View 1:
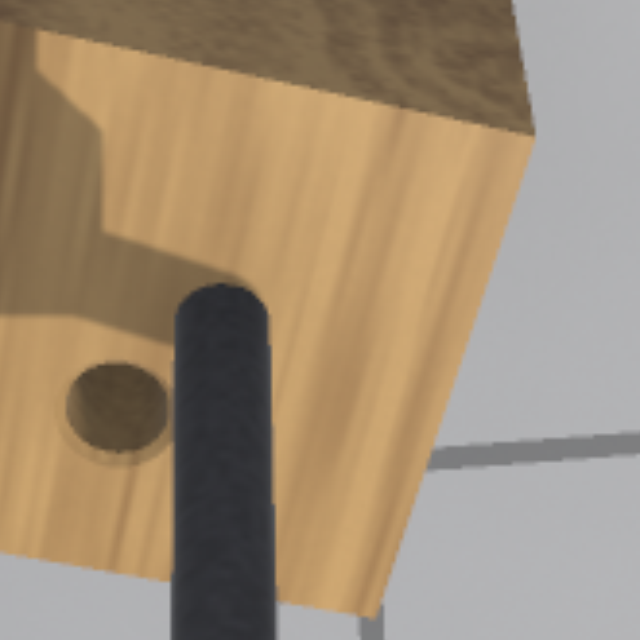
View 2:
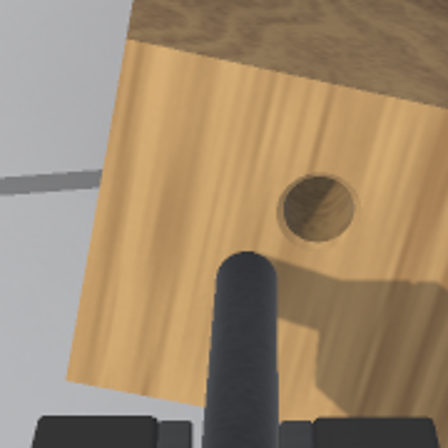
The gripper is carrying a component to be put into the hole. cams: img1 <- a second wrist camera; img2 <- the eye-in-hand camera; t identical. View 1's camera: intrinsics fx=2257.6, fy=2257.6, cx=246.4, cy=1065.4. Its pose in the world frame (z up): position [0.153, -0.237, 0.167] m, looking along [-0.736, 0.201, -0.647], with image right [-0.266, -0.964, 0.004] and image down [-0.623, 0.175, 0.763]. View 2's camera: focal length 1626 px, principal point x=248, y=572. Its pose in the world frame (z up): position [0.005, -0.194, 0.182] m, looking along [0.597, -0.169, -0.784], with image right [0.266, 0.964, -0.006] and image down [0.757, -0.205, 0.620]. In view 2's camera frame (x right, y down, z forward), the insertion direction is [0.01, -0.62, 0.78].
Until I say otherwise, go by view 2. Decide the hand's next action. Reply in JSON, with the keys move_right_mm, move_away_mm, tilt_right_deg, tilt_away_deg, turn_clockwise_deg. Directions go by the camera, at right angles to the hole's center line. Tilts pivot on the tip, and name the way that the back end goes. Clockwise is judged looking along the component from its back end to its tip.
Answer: {"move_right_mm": 7.1, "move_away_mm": -6.7, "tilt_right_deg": 0, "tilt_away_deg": 8, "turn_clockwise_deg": 0}

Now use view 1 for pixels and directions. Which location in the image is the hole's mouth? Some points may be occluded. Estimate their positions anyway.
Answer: x=117, y=414

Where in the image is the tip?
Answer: x=222, y=323

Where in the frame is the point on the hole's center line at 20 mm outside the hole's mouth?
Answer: x=105, y=608

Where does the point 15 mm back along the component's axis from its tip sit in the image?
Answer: x=223, y=494

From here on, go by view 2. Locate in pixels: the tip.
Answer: x=246, y=280

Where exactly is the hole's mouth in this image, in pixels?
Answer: x=318, y=212

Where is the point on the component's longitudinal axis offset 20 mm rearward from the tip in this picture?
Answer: x=243, y=360

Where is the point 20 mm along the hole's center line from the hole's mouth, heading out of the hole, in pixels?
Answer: x=325, y=317

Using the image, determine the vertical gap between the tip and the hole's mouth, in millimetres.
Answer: 1

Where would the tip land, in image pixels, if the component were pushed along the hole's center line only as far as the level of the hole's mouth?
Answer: x=246, y=278

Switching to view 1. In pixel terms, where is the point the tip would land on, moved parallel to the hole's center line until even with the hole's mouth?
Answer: x=222, y=318
